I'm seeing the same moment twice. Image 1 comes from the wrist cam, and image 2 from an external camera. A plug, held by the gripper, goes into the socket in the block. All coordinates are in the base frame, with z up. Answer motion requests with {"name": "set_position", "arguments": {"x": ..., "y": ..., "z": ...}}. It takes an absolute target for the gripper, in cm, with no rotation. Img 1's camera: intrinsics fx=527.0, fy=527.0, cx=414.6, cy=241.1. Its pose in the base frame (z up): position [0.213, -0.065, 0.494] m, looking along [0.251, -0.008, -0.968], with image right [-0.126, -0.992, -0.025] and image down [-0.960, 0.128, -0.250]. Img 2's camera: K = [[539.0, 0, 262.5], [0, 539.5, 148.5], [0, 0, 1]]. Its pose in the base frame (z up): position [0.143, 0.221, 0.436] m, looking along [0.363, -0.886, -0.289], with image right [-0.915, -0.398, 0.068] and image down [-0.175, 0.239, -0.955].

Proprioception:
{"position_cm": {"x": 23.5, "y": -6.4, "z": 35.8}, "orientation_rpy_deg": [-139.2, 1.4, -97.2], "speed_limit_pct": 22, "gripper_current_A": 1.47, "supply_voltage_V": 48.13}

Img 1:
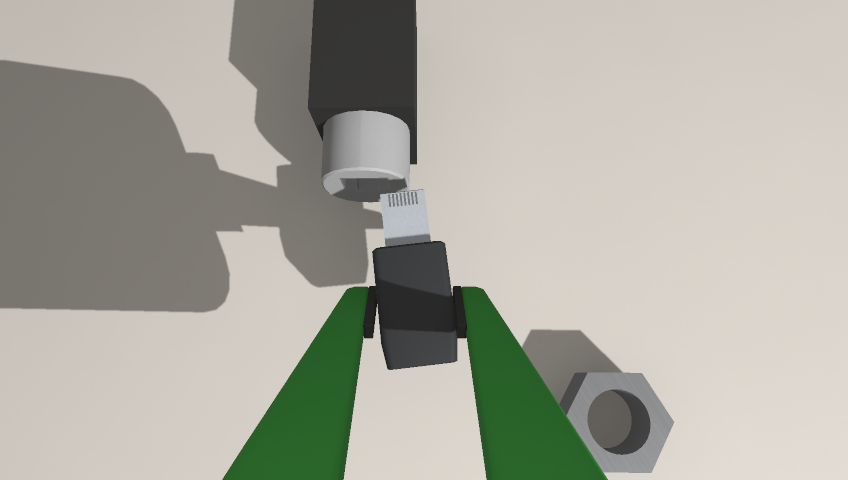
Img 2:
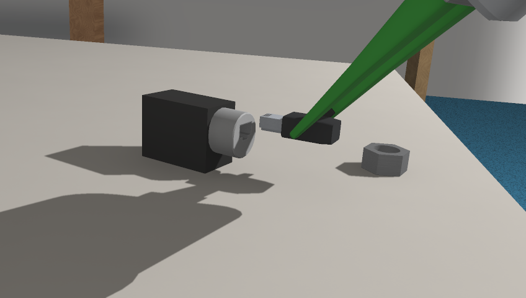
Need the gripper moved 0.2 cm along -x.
{"name": "set_position", "arguments": {"x": 23.3, "y": -6.4, "z": 35.8}}

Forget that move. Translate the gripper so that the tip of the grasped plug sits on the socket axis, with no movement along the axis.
{"name": "set_position", "arguments": {"x": 23.6, "y": -5.4, "z": 35.3}}

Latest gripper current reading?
1.47 A
